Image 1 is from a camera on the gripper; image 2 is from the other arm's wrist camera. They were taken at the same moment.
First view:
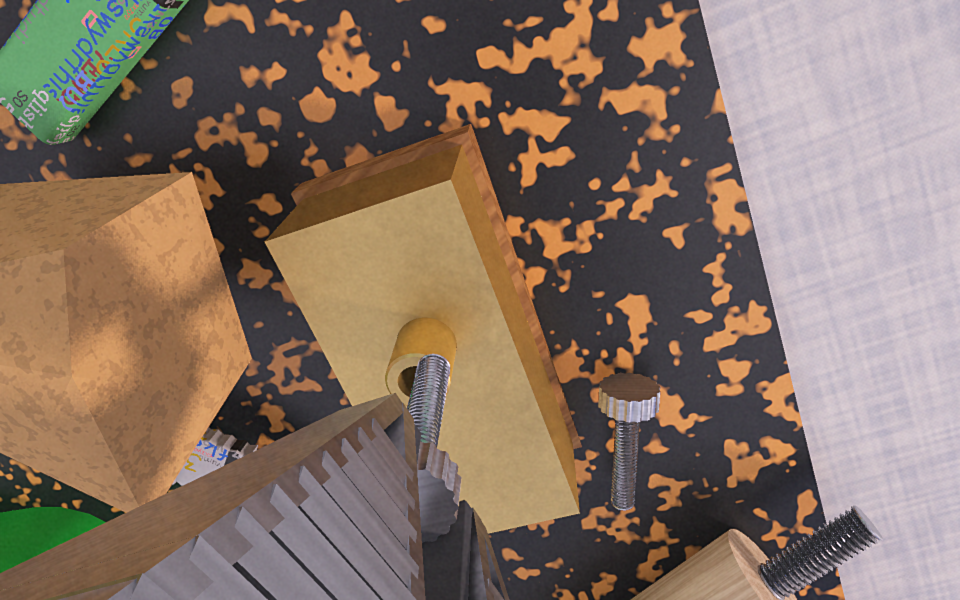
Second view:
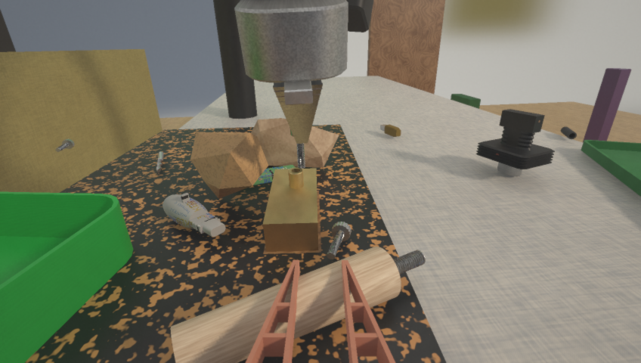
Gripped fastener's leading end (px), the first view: [434, 367]
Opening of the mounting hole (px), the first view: [417, 382]
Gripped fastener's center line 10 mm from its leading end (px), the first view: [425, 407]
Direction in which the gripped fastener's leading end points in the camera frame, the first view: [0.05, -0.46, 0.89]
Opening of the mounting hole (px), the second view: [295, 170]
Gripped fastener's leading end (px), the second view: [301, 167]
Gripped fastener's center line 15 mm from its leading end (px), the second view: [300, 146]
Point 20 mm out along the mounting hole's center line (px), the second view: [293, 142]
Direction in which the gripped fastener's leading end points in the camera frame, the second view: [0.02, 0.87, 0.49]
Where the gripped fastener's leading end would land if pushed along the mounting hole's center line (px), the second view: [301, 168]
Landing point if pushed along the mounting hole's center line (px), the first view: [435, 362]
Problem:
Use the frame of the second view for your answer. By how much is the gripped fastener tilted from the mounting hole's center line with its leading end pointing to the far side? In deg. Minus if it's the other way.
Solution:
0
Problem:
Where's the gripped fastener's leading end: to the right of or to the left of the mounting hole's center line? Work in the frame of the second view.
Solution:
Right
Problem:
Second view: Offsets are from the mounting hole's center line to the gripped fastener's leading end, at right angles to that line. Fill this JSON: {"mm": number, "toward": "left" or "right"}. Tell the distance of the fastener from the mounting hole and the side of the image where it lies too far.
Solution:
{"mm": 4, "toward": "right"}
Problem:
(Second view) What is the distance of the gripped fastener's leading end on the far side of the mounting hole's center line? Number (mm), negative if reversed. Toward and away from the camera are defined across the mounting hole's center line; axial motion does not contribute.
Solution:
2
